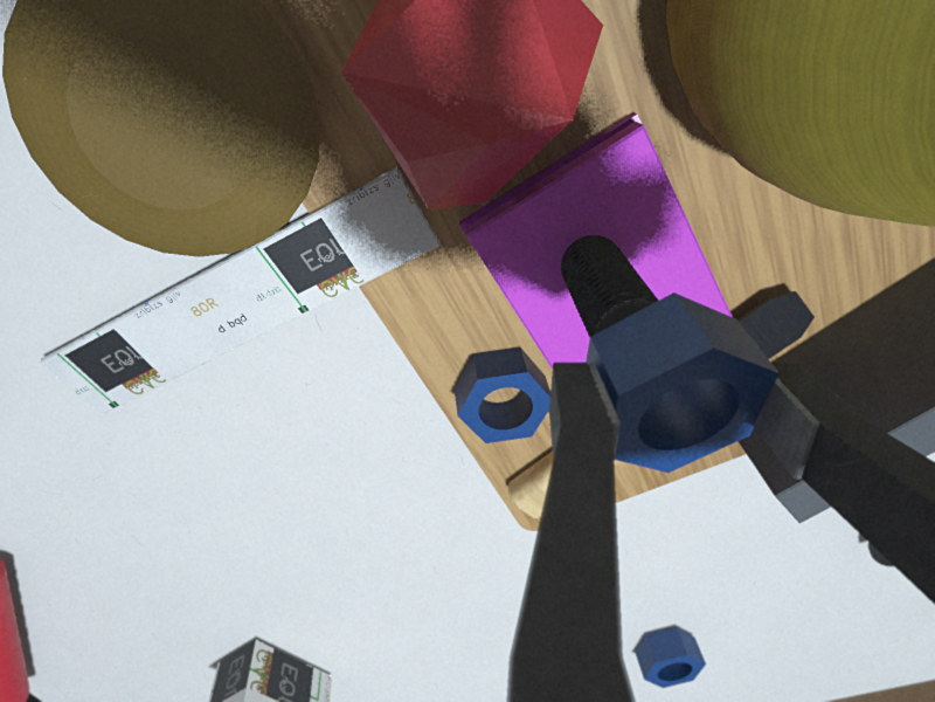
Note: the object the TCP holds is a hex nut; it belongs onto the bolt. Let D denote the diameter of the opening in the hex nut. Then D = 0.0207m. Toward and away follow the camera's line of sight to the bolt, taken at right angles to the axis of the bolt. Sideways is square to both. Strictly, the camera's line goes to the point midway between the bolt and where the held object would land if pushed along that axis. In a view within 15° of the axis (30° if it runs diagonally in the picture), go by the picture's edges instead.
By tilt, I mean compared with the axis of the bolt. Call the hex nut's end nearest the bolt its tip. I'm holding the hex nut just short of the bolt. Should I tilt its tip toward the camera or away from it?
Away from the camera.
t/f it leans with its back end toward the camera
false
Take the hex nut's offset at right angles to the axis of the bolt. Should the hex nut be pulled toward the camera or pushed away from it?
pushed
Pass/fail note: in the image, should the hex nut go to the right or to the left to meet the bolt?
To the left
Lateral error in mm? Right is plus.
1.2 mm
